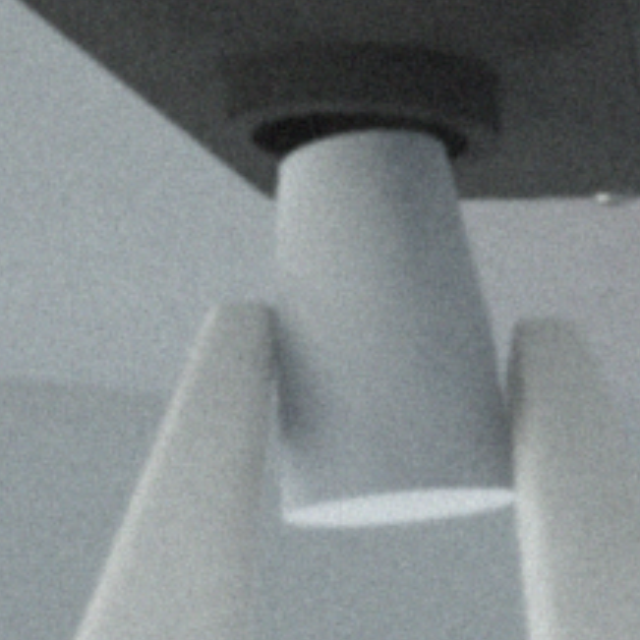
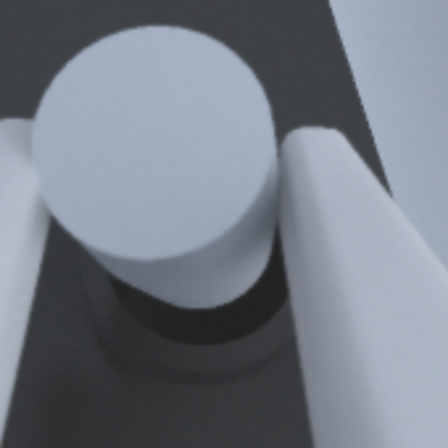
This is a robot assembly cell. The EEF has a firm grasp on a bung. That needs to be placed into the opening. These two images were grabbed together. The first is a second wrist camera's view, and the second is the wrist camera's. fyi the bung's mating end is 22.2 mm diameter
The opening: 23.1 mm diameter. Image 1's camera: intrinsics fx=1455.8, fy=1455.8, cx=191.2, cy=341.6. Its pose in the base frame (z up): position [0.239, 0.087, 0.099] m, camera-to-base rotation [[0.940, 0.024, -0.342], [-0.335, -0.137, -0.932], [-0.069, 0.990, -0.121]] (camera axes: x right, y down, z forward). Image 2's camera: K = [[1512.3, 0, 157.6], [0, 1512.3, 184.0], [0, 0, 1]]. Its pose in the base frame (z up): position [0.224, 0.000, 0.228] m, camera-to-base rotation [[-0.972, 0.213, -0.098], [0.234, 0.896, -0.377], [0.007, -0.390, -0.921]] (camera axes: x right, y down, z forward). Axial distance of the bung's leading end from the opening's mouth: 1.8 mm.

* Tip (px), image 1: [361, 163]
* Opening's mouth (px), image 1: [359, 142]
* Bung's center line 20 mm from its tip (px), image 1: [382, 345]
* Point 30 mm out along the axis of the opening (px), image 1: [343, 427]
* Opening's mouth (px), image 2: [201, 252]
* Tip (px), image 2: [199, 236]
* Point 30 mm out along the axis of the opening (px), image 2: [211, 149]
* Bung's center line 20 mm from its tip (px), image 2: [175, 189]
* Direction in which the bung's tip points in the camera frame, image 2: [0.15, 0.29, 0.95]
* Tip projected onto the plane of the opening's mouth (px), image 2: [198, 242]
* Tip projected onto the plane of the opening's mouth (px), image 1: [362, 146]
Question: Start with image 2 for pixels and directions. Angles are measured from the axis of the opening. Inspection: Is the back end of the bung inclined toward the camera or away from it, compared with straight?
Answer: The back end is inclined 7° toward the camera.
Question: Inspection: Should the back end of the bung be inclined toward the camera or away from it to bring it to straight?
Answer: The back end should be inclined 7° away from the camera.
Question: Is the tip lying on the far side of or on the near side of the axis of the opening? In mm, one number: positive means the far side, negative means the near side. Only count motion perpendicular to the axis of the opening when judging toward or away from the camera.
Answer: 1.3
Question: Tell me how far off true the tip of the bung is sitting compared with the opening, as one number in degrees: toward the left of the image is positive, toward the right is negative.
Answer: -8°
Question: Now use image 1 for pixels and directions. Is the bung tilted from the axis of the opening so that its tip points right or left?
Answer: Left
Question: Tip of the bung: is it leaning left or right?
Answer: Left.
